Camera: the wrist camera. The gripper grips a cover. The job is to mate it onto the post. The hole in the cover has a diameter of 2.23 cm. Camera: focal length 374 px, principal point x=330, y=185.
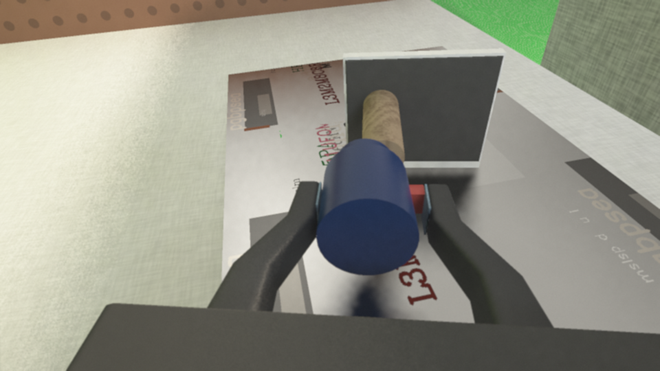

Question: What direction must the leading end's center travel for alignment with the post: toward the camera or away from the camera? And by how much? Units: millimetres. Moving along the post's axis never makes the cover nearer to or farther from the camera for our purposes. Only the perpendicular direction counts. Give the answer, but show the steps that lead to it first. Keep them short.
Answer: Leading end at x=364, y=164, post at x=383, y=158
Gap along the axis ≈ 7.2 mm
Pushed straight on, it lands at x=364, y=156
Its miss has a component of 2.5 px toward the camera
Scale that way ≈ 1.61 px/mm
Offset = 2.5 / 1.61 = 1.6 mm
Final answer: away, 1.6 mm

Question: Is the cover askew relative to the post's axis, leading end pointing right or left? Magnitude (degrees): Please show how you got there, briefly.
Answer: Leading end at x=364, y=164
50 mm back along its center line: x=366, y=230
If it were straight, that would be at x=362, y=239
The difference has a component of 4.3 px right
At about 2.57 px/mm, that's 4.3 / 2.57 = 1.7 mm
Its rear end leans asin(1.7 / 50) = 2° that way, so its leading end points left
Final answer: left, 2 degrees

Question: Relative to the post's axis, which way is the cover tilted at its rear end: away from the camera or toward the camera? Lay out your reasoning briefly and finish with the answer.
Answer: If it were straight, the cover would be seen about 36° from end-on
It's seen about 31° from end-on
Its rear end leans 36 - 31 = 5° toward the camera, so its leading end points away from the camera
Final answer: toward
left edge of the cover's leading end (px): x=335, y=165
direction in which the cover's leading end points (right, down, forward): [0.06, -0.56, 0.83]
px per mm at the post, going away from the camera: 1.6
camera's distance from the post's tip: 19.4 cm
